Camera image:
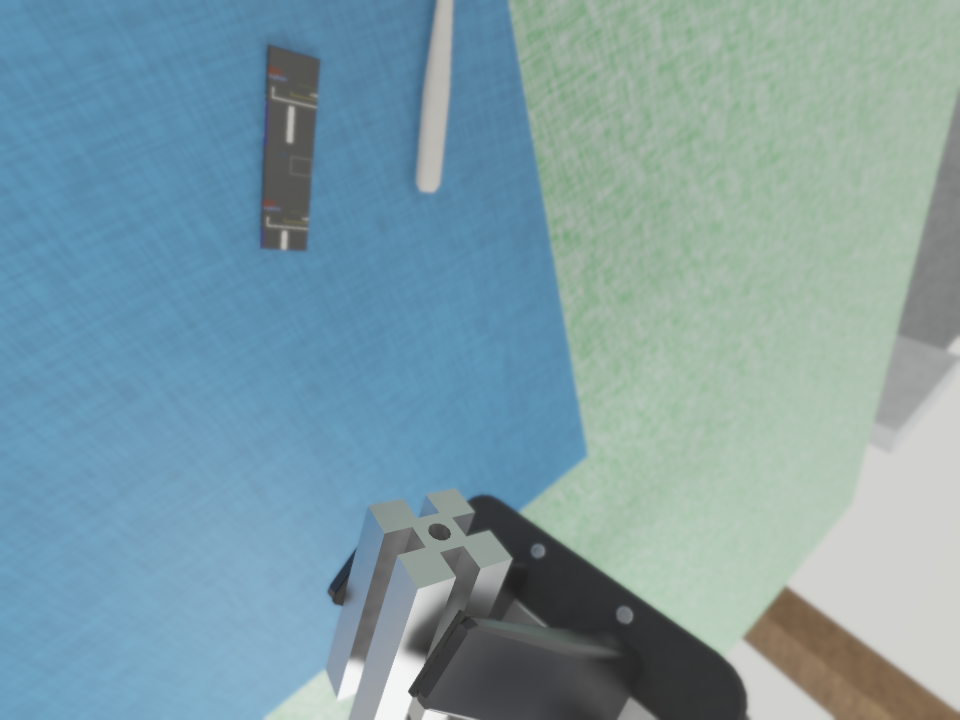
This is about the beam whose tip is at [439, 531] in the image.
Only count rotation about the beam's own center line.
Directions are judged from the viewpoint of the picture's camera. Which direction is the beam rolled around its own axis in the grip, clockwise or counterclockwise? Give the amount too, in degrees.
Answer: 10° clockwise
